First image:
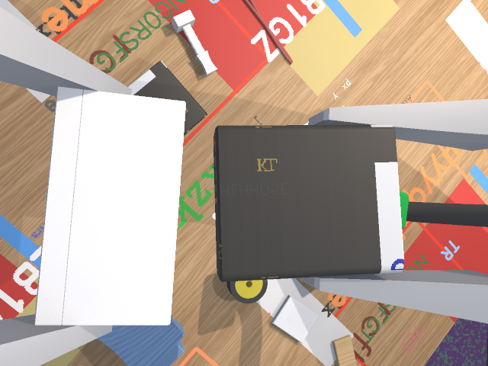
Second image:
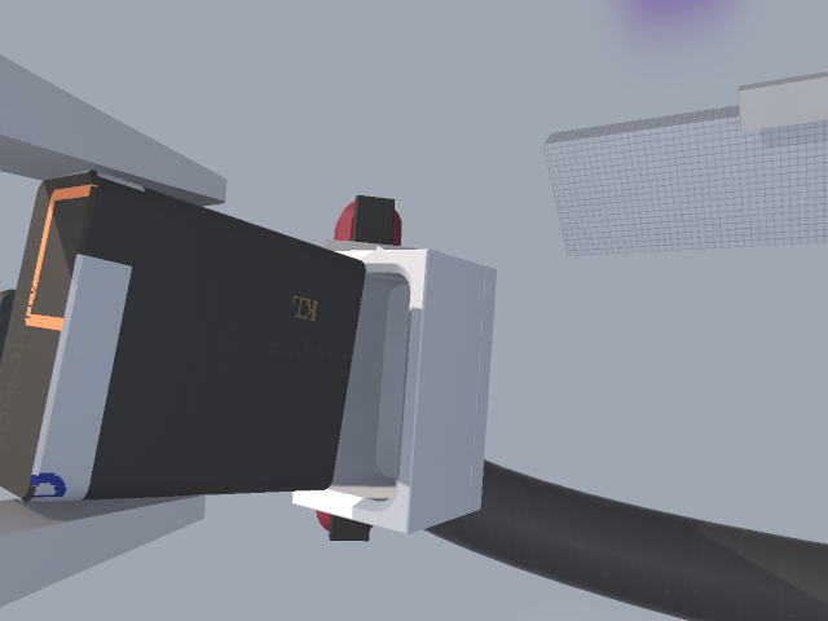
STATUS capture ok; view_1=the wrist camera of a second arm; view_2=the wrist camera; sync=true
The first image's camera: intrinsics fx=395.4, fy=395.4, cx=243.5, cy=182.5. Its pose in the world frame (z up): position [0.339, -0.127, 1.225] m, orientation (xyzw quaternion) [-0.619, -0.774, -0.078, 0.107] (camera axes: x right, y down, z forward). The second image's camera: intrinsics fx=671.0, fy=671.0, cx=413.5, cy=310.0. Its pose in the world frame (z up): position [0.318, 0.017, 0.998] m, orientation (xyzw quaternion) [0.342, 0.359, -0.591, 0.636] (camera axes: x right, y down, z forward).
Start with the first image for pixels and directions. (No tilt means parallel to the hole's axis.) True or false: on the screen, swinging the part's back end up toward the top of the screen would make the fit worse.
True
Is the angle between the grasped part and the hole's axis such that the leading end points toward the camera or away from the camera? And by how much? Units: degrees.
6° away
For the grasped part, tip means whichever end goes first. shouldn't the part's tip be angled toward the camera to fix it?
yes
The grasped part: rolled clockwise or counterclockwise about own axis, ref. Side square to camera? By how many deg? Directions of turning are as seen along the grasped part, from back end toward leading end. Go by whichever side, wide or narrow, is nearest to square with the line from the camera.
2° clockwise
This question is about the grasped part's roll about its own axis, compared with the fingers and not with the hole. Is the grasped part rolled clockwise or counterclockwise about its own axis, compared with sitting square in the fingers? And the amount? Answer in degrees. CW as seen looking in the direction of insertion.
3° clockwise
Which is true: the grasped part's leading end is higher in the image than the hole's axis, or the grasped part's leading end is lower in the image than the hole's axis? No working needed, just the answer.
higher
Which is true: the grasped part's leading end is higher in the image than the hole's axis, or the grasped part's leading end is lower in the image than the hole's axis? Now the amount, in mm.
3.1 mm higher
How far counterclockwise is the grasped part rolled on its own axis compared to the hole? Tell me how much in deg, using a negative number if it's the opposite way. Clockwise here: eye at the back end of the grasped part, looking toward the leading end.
-2
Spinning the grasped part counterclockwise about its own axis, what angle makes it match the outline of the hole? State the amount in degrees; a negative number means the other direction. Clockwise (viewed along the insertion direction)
+2
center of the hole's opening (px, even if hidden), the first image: (175, 210)
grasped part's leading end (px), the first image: (216, 203)
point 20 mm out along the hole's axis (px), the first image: (234, 213)
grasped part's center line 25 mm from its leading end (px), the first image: (288, 201)
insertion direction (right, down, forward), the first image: [-0.97, -0.07, -0.21]
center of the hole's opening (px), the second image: (356, 383)
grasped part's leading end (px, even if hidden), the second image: (318, 369)
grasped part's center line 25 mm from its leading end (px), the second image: (225, 355)
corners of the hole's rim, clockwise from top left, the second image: (325, 271), (407, 271), (389, 506), (308, 487)
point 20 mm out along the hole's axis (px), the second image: (298, 383)
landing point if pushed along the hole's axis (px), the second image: (356, 369)
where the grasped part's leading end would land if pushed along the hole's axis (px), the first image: (176, 201)
